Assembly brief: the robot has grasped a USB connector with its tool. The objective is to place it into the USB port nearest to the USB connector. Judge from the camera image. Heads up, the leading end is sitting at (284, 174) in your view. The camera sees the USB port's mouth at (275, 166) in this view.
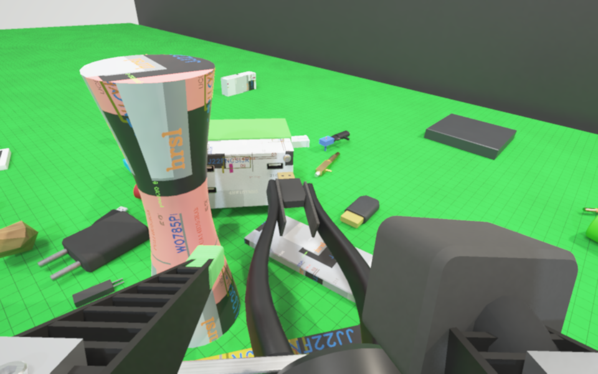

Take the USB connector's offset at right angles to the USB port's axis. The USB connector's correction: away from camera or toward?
Toward the camera.
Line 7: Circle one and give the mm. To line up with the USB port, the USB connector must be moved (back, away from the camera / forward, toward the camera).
Forward, toward the camera, 2 mm
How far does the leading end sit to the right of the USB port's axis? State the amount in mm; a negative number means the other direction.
6
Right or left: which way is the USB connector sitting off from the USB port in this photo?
right
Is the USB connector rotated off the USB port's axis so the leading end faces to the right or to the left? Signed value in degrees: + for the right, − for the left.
-2
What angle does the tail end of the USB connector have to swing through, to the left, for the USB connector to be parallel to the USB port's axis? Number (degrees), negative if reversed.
2
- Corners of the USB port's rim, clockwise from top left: (267, 163), (283, 162), (283, 168), (267, 169)
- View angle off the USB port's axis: 29 degrees
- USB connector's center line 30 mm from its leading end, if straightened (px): (290, 196)
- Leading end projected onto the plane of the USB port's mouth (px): (282, 166)
